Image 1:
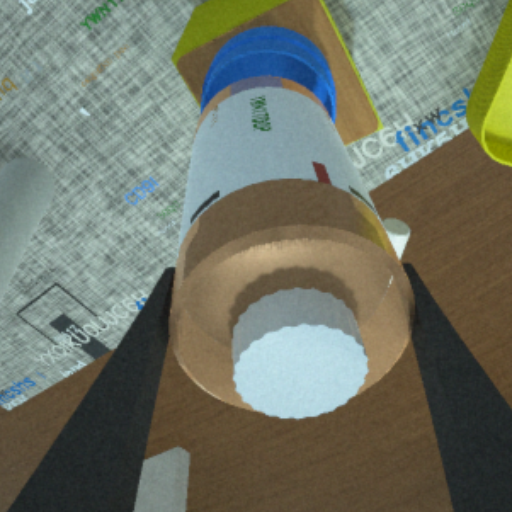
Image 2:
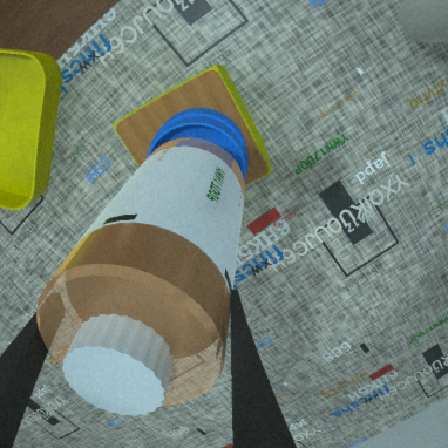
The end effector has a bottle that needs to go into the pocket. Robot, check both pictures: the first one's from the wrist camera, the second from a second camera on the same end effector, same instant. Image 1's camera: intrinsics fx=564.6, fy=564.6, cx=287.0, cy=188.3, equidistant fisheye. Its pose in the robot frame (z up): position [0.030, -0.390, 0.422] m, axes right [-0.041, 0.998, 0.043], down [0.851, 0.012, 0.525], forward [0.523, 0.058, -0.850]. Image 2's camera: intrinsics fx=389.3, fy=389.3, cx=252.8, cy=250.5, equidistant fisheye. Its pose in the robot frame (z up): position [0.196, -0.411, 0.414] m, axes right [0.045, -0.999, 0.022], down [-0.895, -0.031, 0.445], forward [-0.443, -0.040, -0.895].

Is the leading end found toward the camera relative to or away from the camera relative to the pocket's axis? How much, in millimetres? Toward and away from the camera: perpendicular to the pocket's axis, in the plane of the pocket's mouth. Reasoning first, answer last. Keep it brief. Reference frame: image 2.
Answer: Image 2: leading end at (191, 188), pocket at (195, 172)
Image 1: leading end at (264, 142), pocket at (267, 115)
Let g be the gap along the axis, d the offset away from image 2's camera, and s the offset to the right in image 2
s ≈ 0.5 mm
In image 2 it looks 8.4 mm out along the axis: 0.33 g + 0.94 d = 8.4
In image 1 it looks 10.9 mm out along the axis: 0.35 g - 0.92 d - 0.2 s = 10.9
Solving: g = 28.6 mm, d = -1.1 mm
Answer: Toward, 1.1 mm

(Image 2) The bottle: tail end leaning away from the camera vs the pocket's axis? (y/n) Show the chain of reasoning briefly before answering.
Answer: Leading end at (191, 188)
50 mm back along its center line: (171, 233)
If it were straight, that would be at (181, 230)
The difference has a component of 5.0 px away from the camera
At about 2.1 px/mm, that's 5.0 / 2.1 = 2.4 mm
Its tail end leans asin(2.4 / 50) = 3° that way, so its leading end points toward the camera
Answer: Yes

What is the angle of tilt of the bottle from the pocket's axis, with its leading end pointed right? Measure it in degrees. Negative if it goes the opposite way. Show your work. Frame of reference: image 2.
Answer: Leading end at (191, 188)
50 mm back along its center line: (171, 233)
If it were straight, that would be at (181, 230)
The difference has a component of 8.9 px left
At about 2.37 px/mm, that's 8.9 / 2.37 = 3.8 mm
Its tail end leans asin(3.8 / 50) = 4° that way, so its leading end points right
Answer: 4
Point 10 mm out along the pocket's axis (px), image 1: (267, 123)
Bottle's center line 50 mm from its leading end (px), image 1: (273, 198)
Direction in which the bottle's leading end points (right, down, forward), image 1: [-0.09, -0.44, 0.89]
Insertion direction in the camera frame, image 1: [-0.01, -0.47, 0.88]
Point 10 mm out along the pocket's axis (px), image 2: (193, 178)
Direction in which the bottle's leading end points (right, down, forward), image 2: [0.03, -0.52, 0.85]
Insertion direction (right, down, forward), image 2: [-0.05, -0.50, 0.86]
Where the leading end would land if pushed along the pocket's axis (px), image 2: (196, 171)
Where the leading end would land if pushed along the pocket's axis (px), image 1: (266, 117)
